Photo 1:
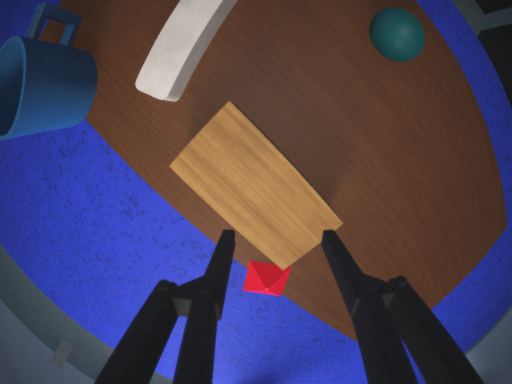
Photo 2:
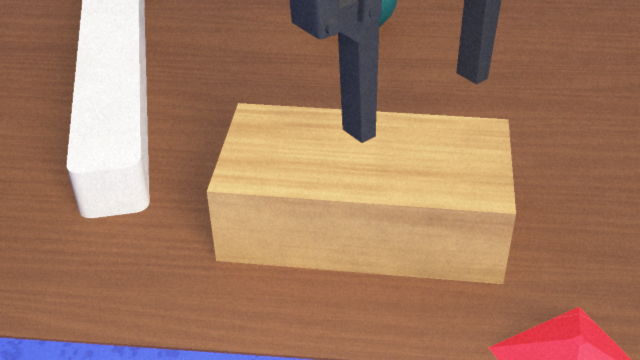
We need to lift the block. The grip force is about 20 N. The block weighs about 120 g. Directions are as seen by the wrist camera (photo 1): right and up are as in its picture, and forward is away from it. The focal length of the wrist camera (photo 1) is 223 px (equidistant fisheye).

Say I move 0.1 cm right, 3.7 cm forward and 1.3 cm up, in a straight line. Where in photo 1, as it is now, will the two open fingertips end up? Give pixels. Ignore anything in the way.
[241, 209] and [308, 209]

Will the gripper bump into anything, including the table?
Yes.

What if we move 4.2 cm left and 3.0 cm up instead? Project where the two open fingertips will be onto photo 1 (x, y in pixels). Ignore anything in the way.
[161, 182] and [244, 183]

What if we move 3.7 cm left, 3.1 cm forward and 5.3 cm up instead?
[186, 151] and [254, 150]

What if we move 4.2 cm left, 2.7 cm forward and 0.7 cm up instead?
[177, 217] and [247, 219]

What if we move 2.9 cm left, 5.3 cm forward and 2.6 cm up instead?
[204, 189] and [265, 190]

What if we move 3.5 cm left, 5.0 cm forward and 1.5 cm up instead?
[195, 204] and [257, 205]

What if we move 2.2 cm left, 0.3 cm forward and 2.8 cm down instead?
[198, 282] and [280, 285]

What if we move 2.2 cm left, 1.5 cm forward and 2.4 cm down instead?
[202, 269] and [278, 272]
